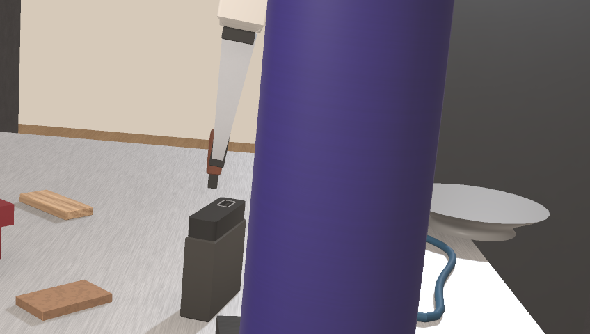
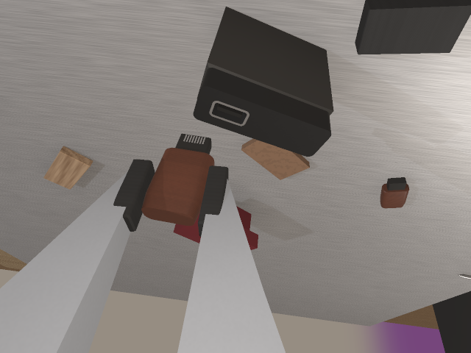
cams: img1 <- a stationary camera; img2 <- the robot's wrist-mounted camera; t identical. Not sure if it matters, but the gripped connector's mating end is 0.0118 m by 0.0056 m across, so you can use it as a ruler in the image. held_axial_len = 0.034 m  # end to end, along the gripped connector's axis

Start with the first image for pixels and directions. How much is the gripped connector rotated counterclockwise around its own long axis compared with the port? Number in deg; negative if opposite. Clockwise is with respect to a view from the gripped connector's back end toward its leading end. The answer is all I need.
17

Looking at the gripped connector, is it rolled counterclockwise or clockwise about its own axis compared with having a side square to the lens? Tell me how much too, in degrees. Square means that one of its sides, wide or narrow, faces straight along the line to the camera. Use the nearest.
Clockwise, 2°

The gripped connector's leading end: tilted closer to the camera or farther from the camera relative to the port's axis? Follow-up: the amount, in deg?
Closer, 3°

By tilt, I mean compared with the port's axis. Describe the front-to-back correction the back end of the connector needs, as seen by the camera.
Leaning toward the camera

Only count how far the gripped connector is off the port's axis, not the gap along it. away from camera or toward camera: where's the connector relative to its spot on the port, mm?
away from camera, 12.0 mm

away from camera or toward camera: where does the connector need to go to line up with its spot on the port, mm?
toward camera, 12.0 mm
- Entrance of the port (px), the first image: (226, 203)
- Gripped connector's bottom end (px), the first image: (212, 186)
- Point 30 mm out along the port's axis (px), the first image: (230, 153)
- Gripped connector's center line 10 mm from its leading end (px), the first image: (214, 170)
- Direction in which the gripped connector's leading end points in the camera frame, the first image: [-0.11, 0.98, 0.16]
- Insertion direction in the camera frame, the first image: [-0.09, 0.97, 0.22]
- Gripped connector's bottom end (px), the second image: (196, 140)
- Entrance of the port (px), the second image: (229, 113)
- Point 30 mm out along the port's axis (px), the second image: (215, 179)
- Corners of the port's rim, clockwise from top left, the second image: (215, 102), (247, 113), (242, 124), (211, 114)
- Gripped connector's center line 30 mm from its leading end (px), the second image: (171, 206)
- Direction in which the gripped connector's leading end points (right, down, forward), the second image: [0.17, -0.78, 0.59]
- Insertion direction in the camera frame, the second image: [0.12, -0.80, 0.58]
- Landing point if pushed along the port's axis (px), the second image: (200, 128)
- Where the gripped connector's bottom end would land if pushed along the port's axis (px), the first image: (211, 197)

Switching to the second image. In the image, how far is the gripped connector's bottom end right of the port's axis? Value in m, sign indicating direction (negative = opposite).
-0.0094

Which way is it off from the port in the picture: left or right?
Left

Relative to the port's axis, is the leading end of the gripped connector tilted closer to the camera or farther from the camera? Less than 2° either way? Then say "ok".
ok
